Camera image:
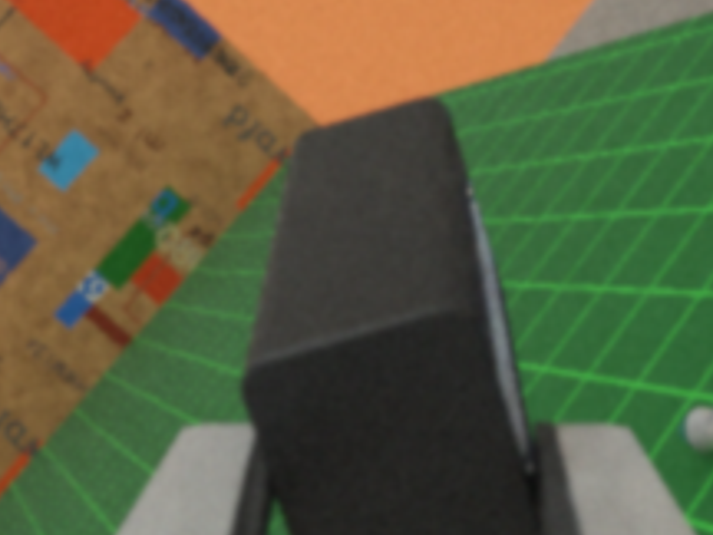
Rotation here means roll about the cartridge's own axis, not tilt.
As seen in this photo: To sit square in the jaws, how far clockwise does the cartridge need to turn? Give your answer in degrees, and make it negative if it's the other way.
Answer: 16.6

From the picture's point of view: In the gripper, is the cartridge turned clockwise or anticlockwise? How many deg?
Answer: Anticlockwise, 16.6°

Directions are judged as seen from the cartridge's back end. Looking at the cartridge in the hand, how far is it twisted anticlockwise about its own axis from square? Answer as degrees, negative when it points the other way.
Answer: 16.6

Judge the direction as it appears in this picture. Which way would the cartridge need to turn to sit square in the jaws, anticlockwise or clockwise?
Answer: Clockwise
